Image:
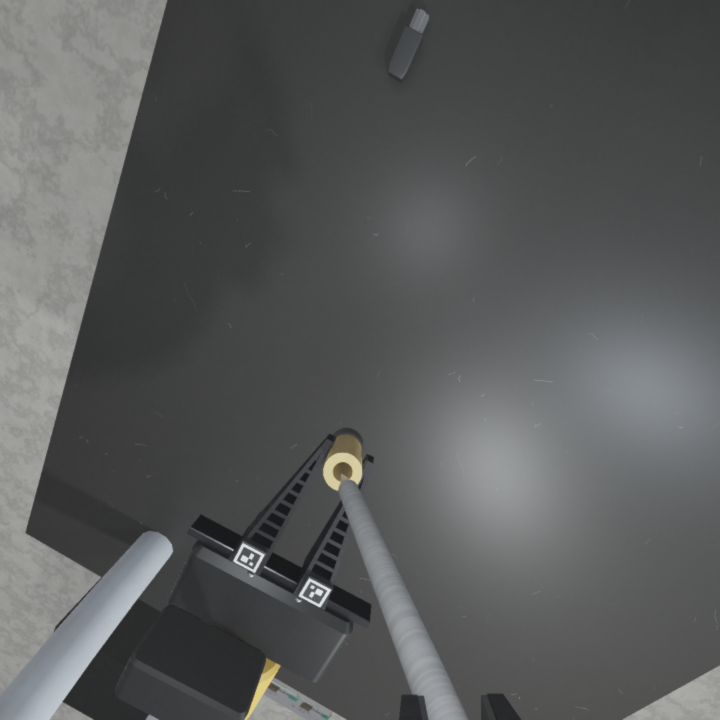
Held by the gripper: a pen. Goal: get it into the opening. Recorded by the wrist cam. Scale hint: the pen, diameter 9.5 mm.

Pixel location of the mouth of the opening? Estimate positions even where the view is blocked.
[342, 471]
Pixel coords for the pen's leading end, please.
[341, 474]
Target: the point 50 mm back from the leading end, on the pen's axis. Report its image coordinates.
[366, 533]
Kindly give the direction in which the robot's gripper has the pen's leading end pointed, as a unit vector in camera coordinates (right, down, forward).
[-0.24, -0.16, 0.96]
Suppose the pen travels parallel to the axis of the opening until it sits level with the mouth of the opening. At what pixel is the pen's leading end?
[342, 469]
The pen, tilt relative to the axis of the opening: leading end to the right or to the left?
left
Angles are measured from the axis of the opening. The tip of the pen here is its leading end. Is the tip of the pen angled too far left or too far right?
Too far left
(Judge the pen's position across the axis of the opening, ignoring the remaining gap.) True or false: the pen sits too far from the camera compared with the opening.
False
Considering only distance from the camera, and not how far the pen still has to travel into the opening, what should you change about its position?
Move it farther from the camera
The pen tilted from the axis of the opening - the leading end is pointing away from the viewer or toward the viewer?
toward
